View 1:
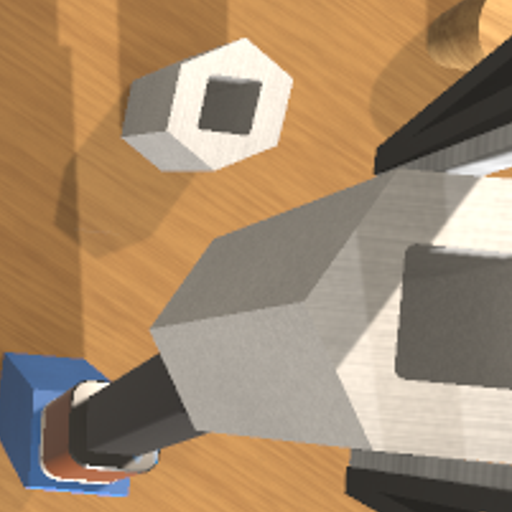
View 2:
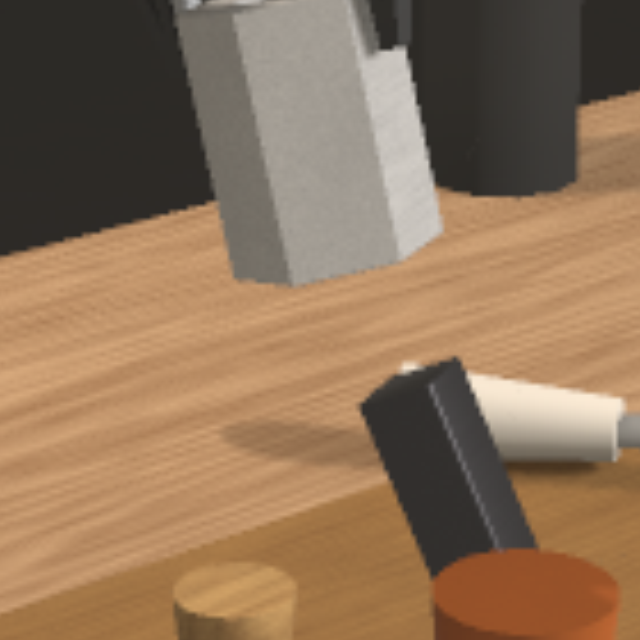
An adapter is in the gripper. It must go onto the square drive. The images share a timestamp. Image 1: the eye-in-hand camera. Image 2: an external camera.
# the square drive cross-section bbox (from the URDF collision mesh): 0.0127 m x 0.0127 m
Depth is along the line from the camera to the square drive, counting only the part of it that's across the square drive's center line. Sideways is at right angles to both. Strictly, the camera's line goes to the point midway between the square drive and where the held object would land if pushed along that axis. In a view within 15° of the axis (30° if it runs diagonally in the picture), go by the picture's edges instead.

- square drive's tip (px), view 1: (216, 378)
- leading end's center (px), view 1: (259, 340)
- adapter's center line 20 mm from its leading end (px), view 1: (344, 330)
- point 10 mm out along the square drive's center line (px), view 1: (244, 365)
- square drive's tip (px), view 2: (408, 380)
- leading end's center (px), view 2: (339, 256)
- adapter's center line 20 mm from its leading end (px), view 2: (311, 124)
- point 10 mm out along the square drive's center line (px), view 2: (383, 319)
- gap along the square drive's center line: 21.7 mm
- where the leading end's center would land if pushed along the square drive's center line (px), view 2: (395, 390)
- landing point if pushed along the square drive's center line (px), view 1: (195, 372)

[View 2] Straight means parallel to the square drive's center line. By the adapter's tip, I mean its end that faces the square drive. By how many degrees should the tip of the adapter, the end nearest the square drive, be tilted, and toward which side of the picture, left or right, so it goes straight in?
10.3° to the right

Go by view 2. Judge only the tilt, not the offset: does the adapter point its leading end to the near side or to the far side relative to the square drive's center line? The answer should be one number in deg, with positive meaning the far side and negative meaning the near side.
4.3

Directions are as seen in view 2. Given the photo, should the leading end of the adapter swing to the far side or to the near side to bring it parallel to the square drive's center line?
near side

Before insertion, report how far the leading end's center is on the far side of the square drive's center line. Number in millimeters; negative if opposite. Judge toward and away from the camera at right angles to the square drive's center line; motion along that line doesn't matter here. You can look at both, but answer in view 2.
-2.7
